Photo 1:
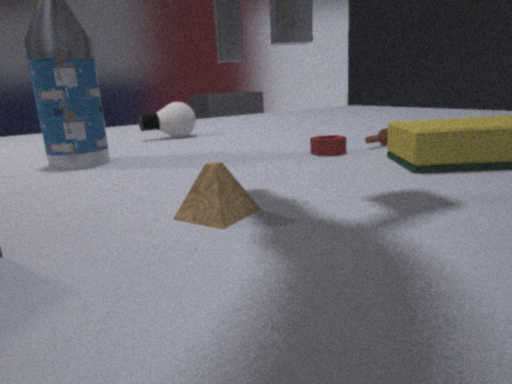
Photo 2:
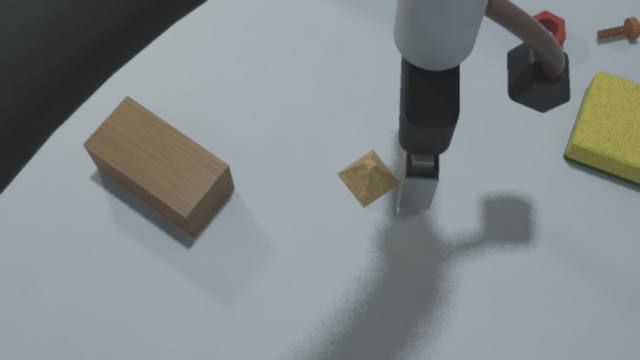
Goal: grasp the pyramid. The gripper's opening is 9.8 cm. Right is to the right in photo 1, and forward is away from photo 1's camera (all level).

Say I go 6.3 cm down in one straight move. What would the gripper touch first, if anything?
Nothing
